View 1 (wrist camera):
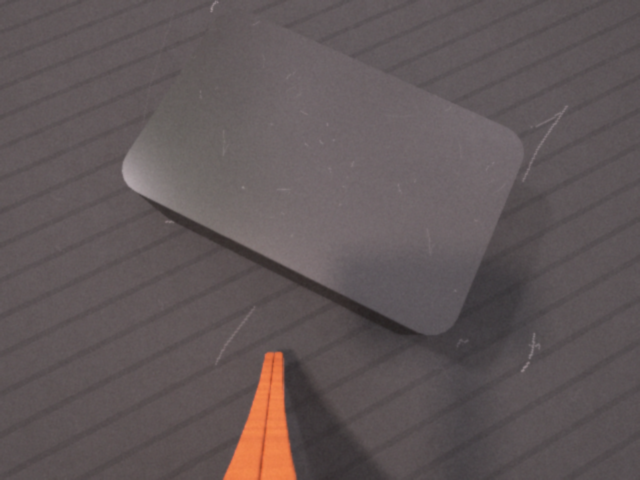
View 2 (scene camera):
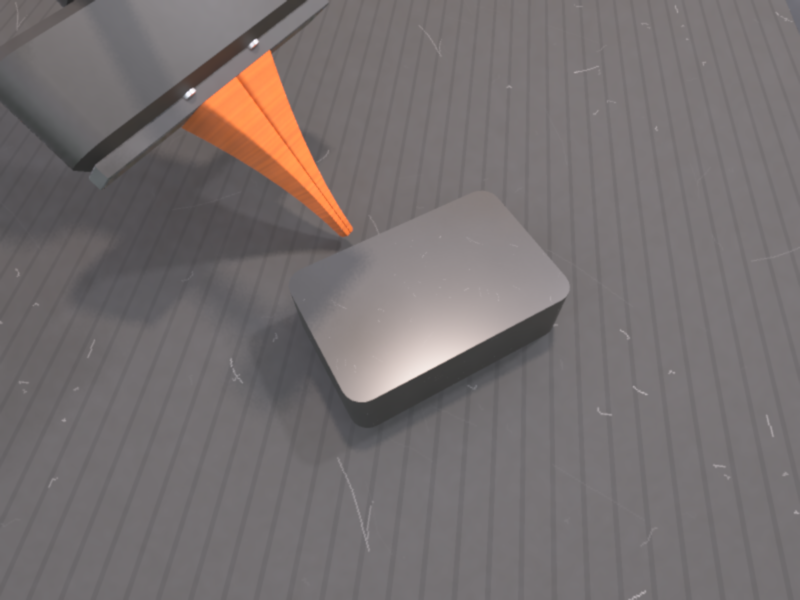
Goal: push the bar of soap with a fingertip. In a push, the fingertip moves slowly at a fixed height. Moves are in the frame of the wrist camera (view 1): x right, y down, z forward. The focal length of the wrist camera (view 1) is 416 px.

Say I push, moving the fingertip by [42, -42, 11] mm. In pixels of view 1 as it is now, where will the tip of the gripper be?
[414, 210]

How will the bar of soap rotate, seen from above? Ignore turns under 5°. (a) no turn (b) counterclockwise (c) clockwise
b

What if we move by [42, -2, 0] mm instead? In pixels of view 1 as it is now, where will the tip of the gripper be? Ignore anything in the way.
[426, 351]
